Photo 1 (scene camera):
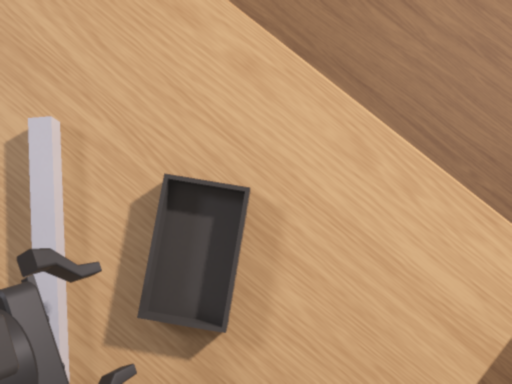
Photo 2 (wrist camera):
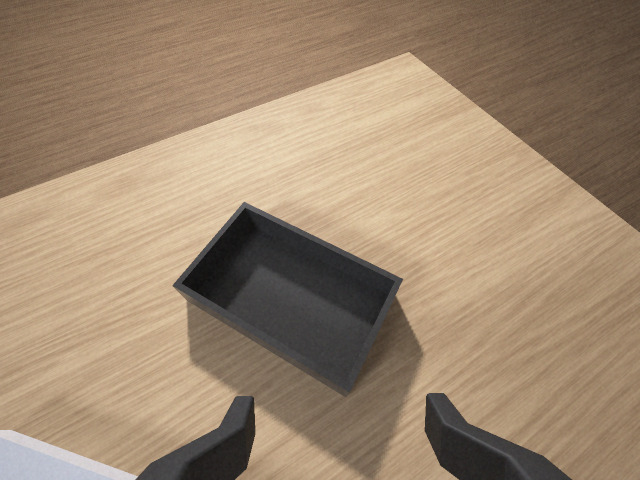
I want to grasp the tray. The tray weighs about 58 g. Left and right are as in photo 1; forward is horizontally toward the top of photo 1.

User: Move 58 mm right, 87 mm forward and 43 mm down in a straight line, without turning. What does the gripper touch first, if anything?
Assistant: The tray
